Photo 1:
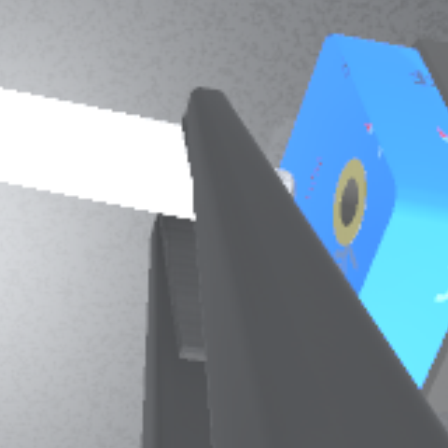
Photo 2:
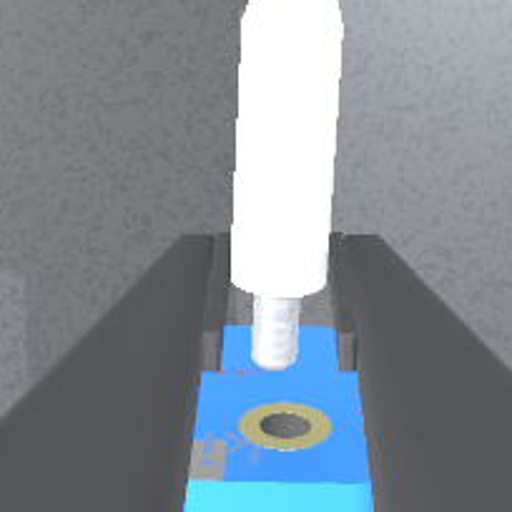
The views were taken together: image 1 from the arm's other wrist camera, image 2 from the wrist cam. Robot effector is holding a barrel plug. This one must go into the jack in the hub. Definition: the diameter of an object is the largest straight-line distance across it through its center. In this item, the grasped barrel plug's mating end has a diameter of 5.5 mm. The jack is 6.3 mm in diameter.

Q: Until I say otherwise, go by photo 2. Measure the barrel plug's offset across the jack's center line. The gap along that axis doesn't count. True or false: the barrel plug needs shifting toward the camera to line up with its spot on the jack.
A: True

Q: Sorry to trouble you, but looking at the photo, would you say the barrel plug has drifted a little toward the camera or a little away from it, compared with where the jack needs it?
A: away
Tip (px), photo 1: [290, 193]
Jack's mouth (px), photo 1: [349, 201]
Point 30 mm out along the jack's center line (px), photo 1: [123, 162]
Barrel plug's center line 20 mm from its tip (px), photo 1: [142, 163]
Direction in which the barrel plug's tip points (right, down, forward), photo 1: [0.97, 0.21, 0.11]
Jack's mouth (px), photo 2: [285, 425]
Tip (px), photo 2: [273, 363]
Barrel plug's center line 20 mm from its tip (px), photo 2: [282, 206]
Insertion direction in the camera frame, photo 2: [-0.02, 0.98, 0.21]
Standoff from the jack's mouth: 0.71 cm
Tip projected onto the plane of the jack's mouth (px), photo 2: [272, 416]
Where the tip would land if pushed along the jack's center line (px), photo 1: [342, 202]
